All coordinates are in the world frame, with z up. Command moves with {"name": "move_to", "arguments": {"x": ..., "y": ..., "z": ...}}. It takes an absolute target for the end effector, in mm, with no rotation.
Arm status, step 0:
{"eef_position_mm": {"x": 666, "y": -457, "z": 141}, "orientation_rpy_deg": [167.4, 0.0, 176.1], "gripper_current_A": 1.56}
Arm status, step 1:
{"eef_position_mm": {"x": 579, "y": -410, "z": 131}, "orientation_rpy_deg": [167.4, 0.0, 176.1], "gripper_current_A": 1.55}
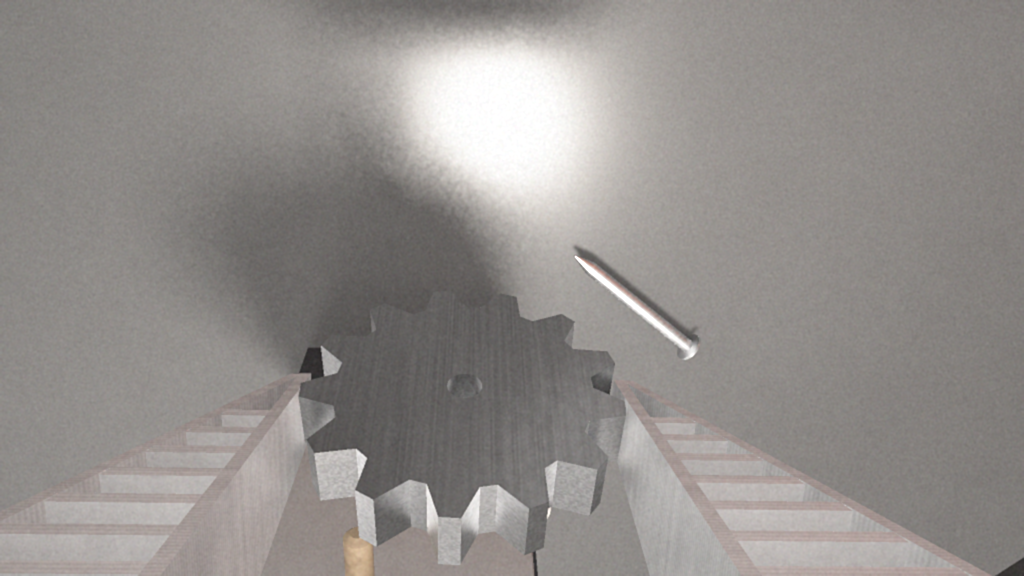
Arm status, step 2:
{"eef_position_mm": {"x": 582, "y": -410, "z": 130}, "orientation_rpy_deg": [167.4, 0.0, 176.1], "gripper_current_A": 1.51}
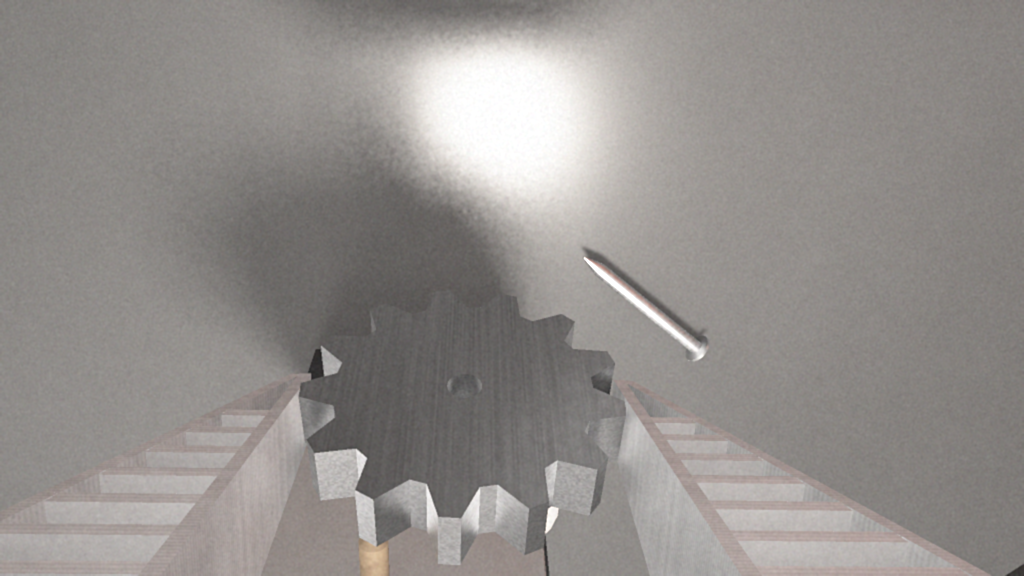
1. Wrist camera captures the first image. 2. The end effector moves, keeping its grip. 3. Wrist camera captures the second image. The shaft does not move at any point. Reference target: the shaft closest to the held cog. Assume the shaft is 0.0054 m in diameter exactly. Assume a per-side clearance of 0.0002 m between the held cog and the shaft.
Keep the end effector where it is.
{"name": "move_to", "arguments": {"x": 582, "y": -410, "z": 130}}
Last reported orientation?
[167.4, 0.0, 176.1]
